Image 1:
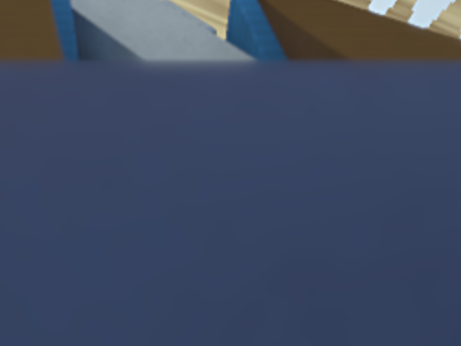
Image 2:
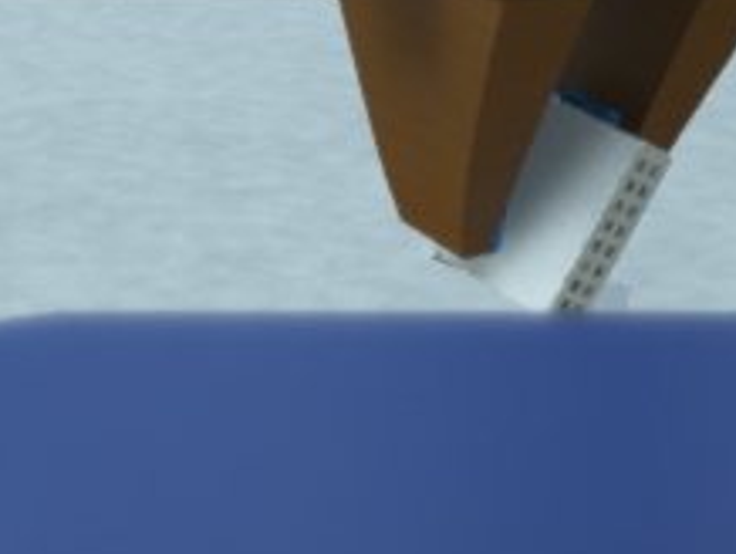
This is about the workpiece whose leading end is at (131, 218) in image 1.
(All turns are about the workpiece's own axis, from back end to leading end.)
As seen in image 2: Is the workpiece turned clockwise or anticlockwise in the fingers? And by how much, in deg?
Clockwise, 28.2°
